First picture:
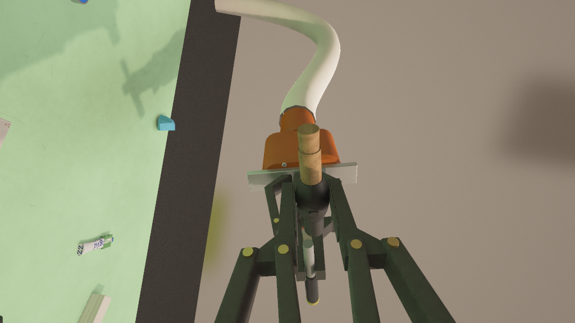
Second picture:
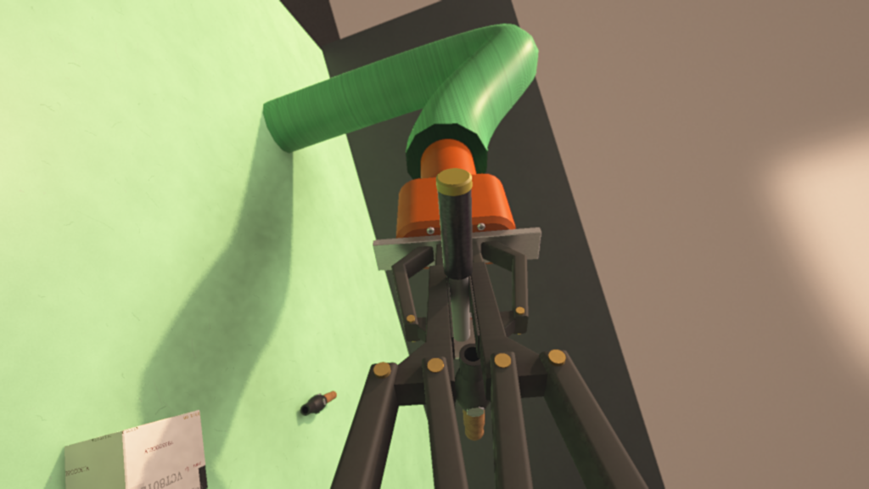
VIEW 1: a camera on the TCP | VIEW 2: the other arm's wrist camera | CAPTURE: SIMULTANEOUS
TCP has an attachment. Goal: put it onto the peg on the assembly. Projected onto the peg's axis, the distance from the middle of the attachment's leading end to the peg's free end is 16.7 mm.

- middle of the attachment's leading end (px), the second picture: (472, 354)
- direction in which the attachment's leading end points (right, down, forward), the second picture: [-0.07, -0.77, -0.63]
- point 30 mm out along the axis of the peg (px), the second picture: (463, 375)
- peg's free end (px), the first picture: (307, 243)
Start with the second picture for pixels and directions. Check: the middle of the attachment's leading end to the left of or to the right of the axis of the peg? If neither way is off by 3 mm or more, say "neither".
right
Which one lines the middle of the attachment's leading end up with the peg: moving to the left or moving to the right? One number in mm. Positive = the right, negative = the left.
-5
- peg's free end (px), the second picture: (461, 334)
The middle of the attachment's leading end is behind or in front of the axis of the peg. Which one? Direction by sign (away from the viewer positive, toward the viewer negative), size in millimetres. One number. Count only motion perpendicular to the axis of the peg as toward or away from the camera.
+2
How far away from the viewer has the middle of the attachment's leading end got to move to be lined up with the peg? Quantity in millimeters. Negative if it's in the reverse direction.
-2
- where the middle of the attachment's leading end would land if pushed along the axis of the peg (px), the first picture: (315, 245)
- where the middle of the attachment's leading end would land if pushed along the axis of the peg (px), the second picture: (472, 329)
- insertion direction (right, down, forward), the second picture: [-0.07, -0.77, -0.63]
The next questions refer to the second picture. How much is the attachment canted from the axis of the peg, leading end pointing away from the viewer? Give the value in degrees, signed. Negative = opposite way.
0.0
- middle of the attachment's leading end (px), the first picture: (314, 229)
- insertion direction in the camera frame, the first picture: [0.10, 0.80, 0.59]
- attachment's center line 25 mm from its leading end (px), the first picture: (312, 200)
